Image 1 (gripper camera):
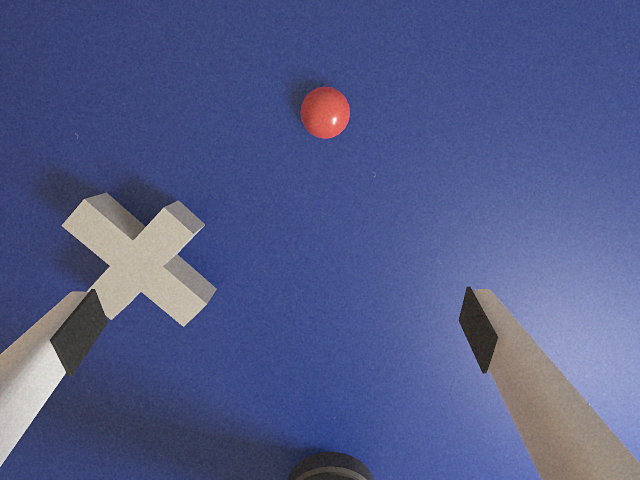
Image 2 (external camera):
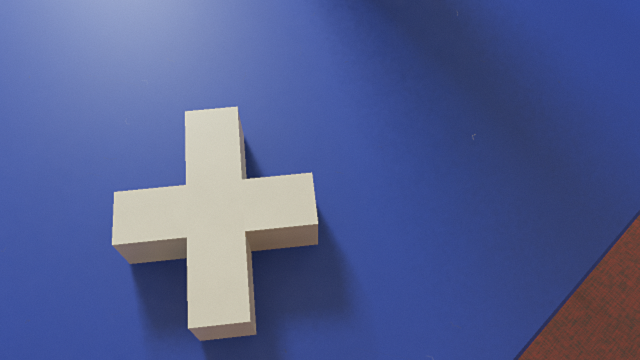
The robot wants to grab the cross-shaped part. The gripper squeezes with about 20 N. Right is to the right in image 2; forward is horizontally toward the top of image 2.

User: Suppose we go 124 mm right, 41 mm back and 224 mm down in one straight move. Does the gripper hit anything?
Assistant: Yes.
